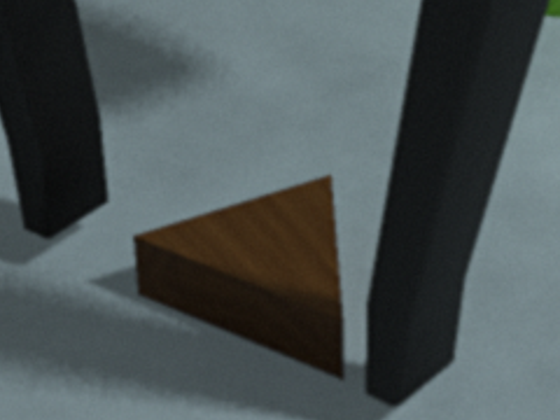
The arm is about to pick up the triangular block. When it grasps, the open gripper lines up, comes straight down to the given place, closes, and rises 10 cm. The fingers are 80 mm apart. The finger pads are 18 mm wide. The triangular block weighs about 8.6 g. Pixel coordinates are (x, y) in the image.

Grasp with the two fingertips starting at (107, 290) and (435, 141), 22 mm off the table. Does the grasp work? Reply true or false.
false
